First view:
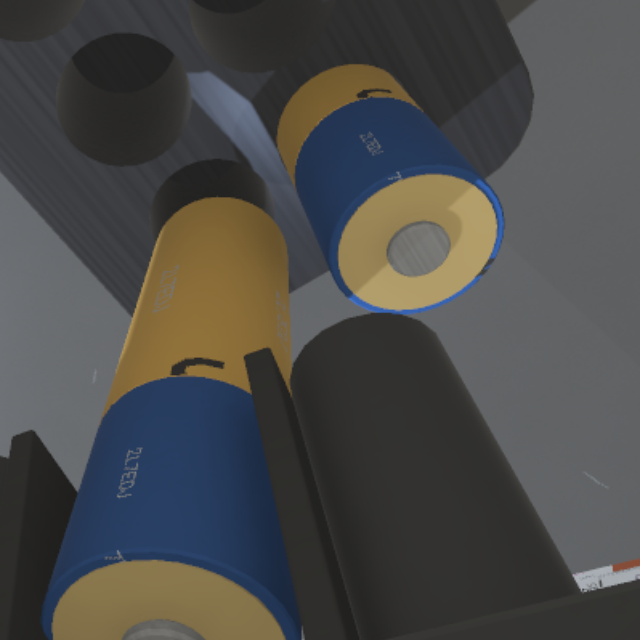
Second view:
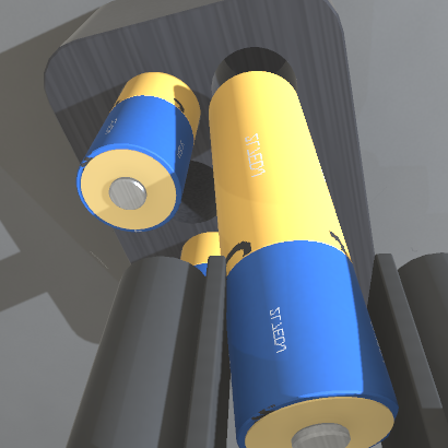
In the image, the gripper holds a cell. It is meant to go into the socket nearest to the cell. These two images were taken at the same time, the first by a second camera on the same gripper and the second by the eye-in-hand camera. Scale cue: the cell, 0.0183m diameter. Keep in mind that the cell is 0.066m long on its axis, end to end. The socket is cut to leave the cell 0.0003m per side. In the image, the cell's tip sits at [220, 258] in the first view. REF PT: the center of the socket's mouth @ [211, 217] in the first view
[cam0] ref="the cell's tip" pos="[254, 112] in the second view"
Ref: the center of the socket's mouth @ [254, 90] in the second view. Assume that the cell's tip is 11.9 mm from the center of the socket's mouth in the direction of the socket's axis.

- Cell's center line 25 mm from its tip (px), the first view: [207, 351]
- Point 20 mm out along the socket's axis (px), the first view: [226, 287]
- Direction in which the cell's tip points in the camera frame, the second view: [-0.10, -0.70, 0.71]
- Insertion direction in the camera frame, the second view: [0.02, -0.59, 0.81]
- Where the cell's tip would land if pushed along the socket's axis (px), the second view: [254, 89]
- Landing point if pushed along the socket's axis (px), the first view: [211, 218]

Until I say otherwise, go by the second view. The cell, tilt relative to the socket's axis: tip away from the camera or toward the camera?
Toward

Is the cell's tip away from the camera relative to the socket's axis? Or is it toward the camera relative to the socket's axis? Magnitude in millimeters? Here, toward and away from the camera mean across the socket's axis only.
0.2 mm toward

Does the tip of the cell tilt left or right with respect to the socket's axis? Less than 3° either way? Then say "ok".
Left

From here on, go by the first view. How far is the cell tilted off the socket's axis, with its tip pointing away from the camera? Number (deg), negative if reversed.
7.3

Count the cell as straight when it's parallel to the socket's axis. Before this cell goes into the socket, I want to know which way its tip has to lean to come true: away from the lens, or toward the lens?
Toward the lens
